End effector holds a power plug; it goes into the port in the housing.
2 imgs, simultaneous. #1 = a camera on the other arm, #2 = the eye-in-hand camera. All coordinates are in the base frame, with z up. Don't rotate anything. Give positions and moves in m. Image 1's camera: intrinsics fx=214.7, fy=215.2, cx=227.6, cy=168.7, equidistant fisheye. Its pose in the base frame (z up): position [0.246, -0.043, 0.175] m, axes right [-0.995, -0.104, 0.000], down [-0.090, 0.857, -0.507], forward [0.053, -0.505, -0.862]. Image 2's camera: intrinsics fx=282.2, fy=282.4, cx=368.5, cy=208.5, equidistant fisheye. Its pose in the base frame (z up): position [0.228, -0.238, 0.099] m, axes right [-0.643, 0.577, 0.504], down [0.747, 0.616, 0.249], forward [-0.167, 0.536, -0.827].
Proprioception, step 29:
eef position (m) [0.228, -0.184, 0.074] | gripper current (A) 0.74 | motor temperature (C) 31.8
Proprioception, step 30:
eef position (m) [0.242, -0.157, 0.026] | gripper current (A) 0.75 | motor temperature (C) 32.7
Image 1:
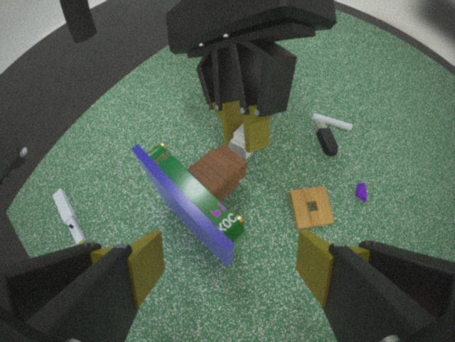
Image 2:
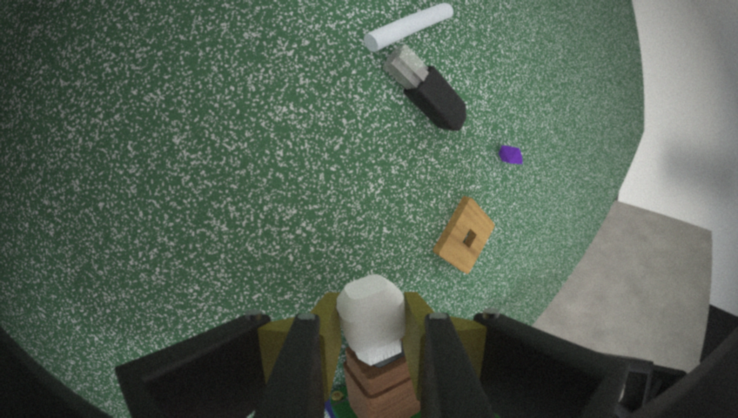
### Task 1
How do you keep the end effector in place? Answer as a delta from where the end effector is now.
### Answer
[0.000, 0.000, 0.000]

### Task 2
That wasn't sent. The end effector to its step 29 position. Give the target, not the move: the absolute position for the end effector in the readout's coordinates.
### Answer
[0.228, -0.184, 0.074]
